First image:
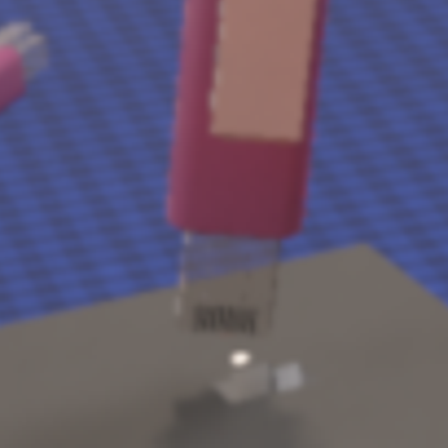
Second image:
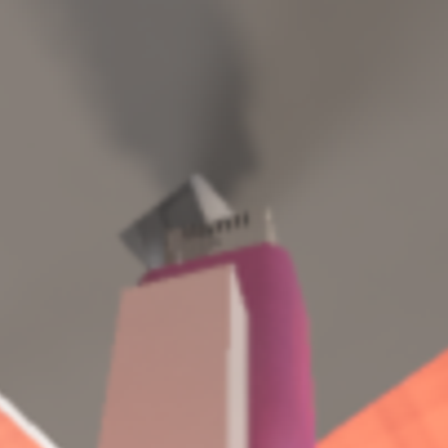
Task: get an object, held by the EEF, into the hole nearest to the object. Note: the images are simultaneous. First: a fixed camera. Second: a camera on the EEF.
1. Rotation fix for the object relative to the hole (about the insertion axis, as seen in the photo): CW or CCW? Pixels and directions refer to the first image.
CCW
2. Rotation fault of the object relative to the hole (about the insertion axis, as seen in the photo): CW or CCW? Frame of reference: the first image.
CW
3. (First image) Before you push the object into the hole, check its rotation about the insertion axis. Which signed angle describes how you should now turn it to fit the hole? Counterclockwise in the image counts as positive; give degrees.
+22°
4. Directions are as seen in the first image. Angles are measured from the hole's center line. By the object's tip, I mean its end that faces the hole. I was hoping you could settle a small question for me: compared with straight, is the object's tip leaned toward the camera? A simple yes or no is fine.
No
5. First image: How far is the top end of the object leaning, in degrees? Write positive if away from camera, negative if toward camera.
-9°
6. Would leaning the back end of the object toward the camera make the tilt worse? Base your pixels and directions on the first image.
Yes
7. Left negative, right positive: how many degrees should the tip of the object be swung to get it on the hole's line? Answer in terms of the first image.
10°
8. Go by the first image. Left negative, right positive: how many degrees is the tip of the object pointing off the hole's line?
-10°
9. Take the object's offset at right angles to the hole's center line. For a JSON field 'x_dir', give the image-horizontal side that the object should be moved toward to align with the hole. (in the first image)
right
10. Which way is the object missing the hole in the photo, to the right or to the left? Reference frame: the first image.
It's missing it to the left.
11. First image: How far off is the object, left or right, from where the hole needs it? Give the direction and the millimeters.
4.5 mm left
